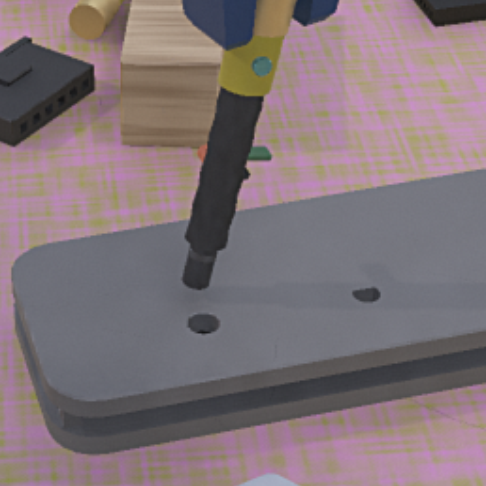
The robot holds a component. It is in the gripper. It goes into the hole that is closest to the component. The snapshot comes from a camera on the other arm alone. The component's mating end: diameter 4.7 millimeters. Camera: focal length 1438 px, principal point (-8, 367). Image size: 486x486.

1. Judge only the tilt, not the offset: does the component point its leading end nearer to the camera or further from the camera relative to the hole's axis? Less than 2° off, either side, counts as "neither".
Nearer
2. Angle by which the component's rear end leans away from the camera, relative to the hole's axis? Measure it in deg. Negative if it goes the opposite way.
7
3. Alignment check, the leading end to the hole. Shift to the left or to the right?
Right
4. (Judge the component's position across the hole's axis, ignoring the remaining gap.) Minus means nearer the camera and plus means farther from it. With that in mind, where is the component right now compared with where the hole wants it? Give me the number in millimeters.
+7.6 mm
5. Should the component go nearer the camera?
Yes
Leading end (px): (195, 282)
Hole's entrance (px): (203, 322)
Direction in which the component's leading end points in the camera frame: [-0.13, 0.81, 0.58]
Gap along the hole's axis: 2.4 mm
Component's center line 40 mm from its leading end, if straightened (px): (201, 71)
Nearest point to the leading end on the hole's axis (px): (203, 311)
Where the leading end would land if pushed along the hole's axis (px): (195, 293)
